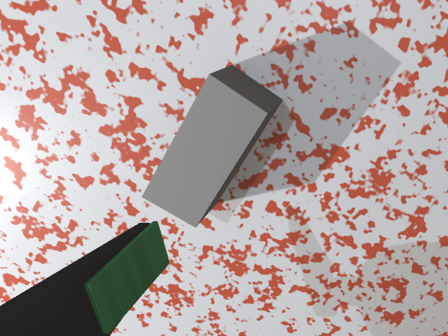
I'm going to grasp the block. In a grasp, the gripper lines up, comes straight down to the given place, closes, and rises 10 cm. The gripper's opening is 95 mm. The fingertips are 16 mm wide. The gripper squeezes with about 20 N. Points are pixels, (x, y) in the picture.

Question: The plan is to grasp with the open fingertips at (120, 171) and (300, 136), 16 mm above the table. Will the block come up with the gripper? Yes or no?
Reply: Yes
